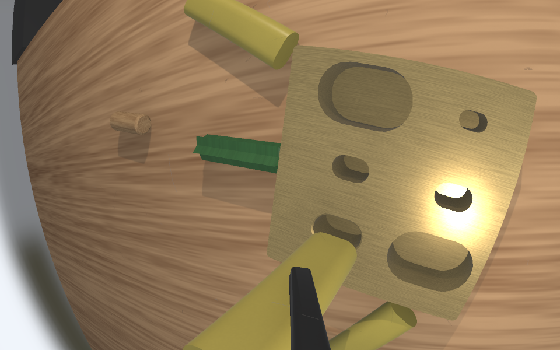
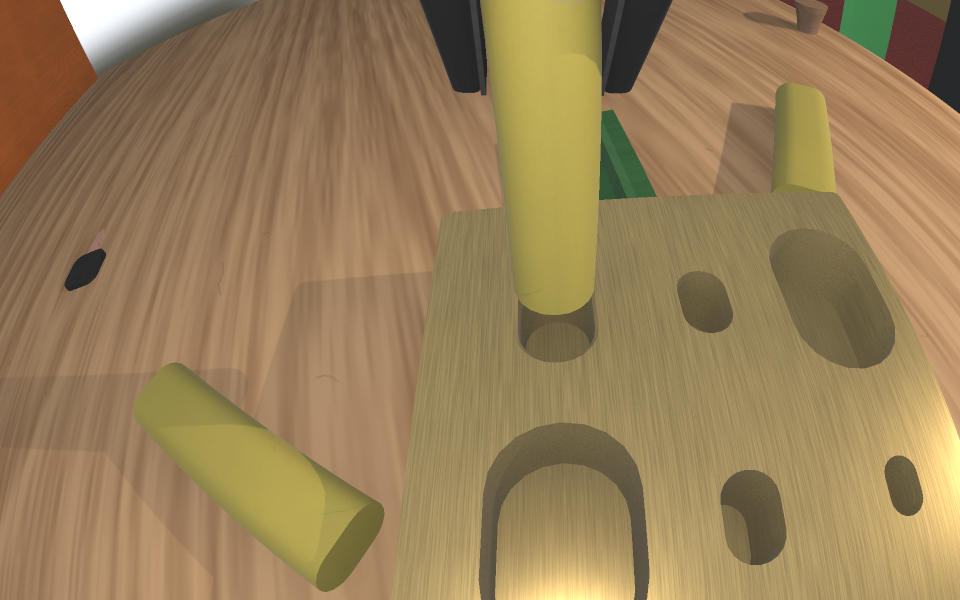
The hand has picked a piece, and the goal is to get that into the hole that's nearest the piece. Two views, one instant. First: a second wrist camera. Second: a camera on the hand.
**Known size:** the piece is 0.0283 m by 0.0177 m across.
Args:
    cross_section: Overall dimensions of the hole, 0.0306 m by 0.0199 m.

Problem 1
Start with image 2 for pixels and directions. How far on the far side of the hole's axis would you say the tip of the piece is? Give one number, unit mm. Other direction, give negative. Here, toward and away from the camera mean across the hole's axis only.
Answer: -4

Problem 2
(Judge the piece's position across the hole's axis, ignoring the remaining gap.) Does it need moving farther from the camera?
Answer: Yes.

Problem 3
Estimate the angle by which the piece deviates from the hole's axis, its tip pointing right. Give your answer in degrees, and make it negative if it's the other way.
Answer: -2

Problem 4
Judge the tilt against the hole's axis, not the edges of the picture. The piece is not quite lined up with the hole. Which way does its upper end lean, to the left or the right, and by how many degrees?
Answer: To the right, 2°

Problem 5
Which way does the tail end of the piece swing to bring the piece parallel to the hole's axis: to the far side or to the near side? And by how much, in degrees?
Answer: 0°
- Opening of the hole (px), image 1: (336, 233)
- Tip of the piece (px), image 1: (331, 250)
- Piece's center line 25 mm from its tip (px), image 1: (313, 272)
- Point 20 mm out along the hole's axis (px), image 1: (324, 248)
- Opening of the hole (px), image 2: (555, 310)
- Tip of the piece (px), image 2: (552, 266)
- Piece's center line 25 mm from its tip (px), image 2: (549, 175)
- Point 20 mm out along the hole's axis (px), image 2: (551, 256)
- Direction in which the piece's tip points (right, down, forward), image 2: [0.12, 0.65, 0.75]
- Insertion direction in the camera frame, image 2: [0.16, 0.64, 0.75]
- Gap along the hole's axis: 21 mm
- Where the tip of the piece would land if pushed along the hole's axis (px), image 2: (557, 323)
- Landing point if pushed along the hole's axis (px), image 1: (342, 235)

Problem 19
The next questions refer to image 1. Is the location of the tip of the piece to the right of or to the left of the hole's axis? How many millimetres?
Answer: Right, 4 mm

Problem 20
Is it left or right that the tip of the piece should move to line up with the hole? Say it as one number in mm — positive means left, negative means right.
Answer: 4
